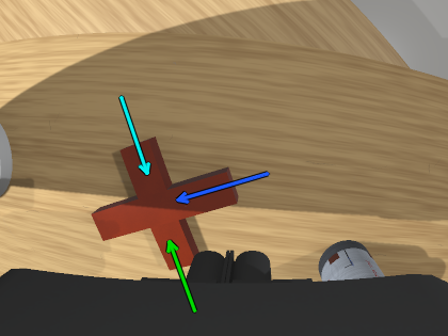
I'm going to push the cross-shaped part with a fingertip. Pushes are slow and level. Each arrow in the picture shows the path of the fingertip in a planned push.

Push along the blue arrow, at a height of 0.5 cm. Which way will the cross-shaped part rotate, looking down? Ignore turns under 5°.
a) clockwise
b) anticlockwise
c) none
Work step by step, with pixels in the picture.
The push goes from (267, 173) to (178, 199).
In the picture, it goes mostly left.
The center of mass is at (161, 205).
The push's line passes through the center of mass.
Pushing left, through the center of mass, slides it with almost no turn.
Answer: c
